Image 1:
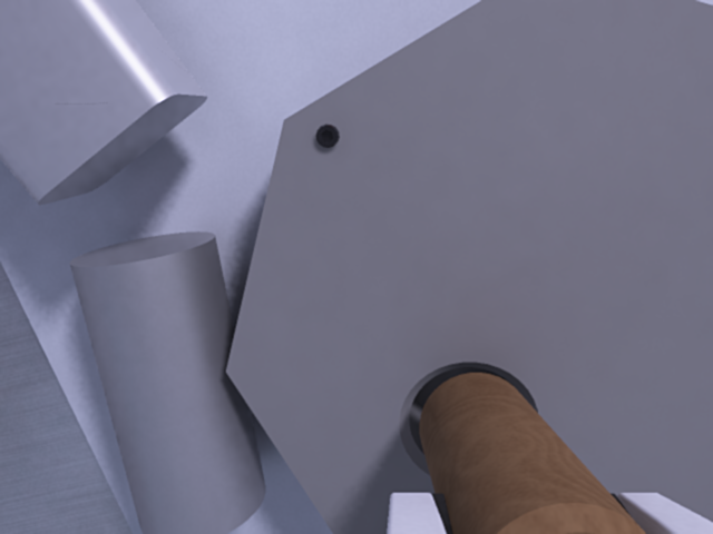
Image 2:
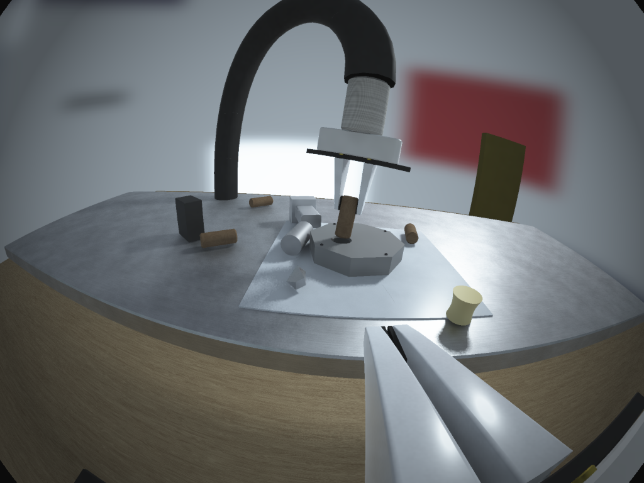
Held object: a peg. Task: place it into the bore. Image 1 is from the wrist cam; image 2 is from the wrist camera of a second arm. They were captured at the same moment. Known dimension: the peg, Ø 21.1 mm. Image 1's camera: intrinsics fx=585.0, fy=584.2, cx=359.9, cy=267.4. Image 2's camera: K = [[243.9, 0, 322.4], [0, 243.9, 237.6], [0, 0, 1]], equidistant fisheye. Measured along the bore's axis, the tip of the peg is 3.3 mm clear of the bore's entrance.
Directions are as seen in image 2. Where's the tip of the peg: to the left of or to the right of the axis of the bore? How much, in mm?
1.0 mm right
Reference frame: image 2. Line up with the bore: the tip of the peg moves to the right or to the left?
Left
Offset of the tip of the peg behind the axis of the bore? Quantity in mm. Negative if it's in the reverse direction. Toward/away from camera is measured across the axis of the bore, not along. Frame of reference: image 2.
2.2
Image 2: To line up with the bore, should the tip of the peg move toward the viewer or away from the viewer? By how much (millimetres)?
2.2 mm toward
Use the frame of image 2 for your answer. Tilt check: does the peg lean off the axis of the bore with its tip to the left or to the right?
Left
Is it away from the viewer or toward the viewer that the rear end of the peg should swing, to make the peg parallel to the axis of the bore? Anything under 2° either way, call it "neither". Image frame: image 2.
Toward
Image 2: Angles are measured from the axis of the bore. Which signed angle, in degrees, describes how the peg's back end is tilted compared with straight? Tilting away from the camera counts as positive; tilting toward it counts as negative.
+9°
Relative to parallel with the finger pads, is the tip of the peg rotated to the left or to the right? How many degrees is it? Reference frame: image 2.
0°
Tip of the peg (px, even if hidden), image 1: [473, 423]
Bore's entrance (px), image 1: [468, 426]
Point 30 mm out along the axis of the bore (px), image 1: [490, 531]
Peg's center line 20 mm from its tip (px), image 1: [497, 468]
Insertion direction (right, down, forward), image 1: [0.07, -0.26, 0.96]
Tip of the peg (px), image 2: [342, 236]
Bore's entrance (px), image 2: [341, 239]
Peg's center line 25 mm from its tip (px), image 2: [346, 218]
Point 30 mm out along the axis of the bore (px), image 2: [343, 217]
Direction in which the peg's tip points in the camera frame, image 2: [-0.19, 0.95, 0.23]
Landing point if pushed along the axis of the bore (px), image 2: [342, 239]
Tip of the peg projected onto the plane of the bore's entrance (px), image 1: [471, 415]
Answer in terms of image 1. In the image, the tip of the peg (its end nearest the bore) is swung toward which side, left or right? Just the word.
left
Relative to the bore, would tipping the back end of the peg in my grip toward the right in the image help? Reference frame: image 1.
No
